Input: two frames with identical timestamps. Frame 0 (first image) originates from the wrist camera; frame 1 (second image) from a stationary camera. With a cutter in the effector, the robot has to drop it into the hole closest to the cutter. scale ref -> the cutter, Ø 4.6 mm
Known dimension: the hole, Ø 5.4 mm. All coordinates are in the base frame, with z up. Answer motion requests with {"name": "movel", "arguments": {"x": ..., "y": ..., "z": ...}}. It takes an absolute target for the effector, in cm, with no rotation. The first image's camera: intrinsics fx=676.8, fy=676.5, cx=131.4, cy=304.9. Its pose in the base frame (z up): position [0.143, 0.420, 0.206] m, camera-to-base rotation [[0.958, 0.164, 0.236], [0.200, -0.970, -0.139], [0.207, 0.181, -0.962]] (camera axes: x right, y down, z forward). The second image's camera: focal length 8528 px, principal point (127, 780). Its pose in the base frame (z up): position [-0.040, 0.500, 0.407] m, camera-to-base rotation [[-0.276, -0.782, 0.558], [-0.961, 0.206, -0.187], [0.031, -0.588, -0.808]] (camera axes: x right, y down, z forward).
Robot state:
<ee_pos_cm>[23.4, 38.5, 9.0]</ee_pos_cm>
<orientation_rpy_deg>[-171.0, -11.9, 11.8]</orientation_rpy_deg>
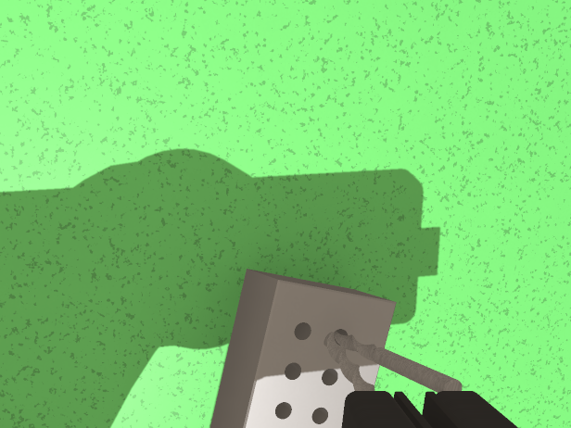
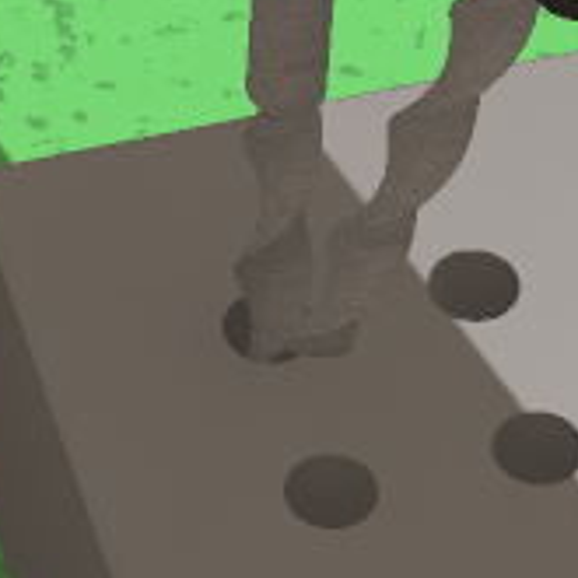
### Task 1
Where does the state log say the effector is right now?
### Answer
[23.4, 38.5, 9.0]
